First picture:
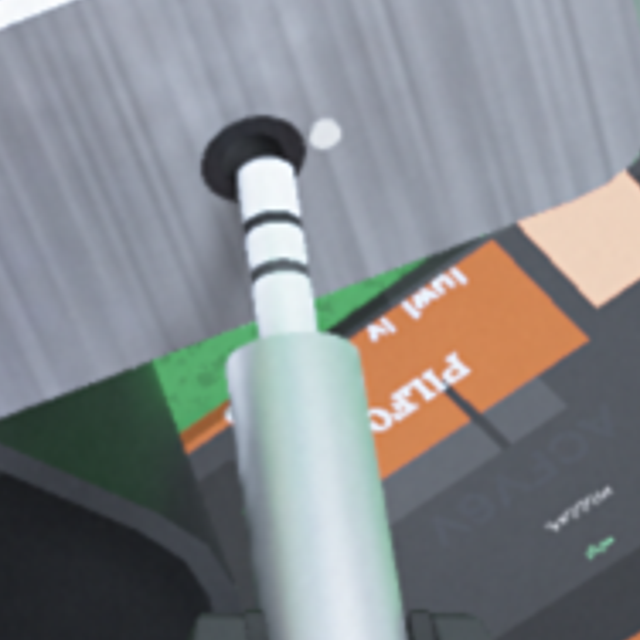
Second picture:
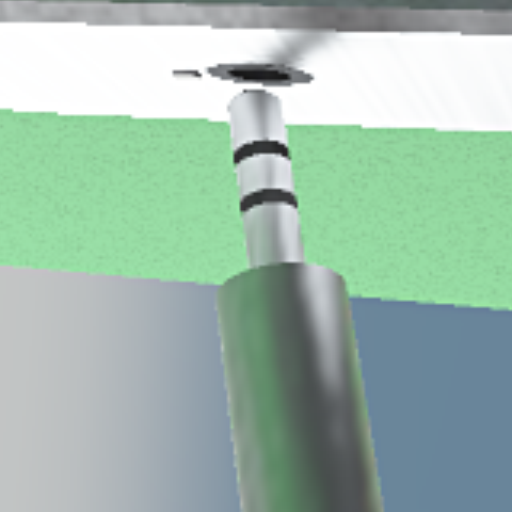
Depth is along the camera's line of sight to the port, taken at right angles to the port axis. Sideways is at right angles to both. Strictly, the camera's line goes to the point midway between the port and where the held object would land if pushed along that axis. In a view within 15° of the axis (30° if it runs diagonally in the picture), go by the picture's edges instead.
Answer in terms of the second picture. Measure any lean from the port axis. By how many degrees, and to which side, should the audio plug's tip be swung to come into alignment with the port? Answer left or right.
10 degrees, right
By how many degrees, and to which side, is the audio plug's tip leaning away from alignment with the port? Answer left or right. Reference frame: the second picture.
10 degrees, left
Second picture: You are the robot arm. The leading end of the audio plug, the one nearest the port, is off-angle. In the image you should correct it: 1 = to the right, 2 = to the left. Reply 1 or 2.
1
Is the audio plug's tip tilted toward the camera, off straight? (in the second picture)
No.
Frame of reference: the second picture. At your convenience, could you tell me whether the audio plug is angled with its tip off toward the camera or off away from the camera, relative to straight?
Away
